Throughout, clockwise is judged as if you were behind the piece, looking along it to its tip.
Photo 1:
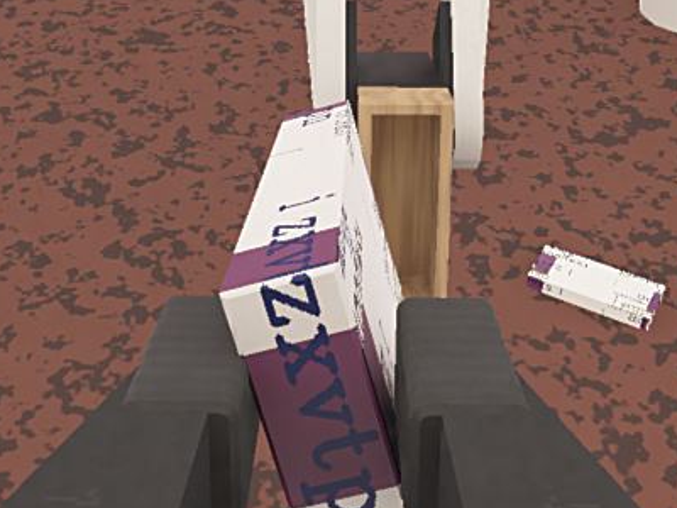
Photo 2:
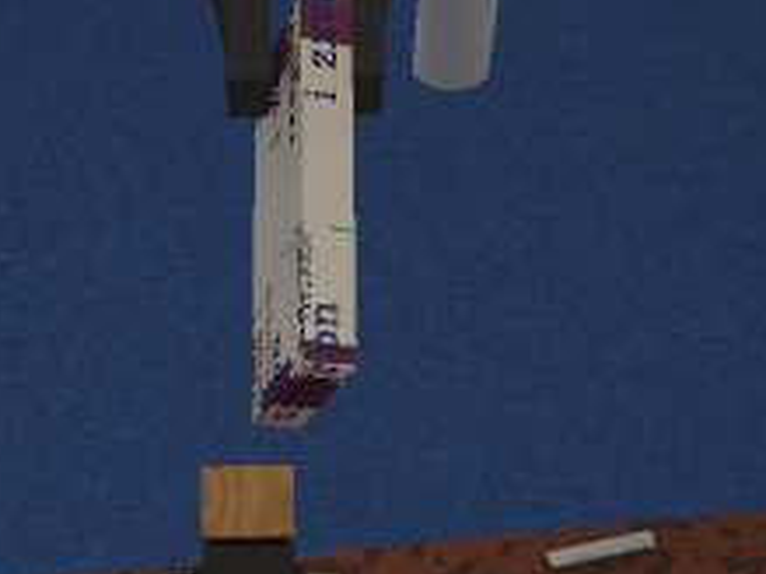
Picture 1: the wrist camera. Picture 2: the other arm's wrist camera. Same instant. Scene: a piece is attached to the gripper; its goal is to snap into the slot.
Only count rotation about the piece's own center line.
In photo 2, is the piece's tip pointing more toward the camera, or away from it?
Toward
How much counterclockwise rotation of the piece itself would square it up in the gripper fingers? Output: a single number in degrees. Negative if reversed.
-16
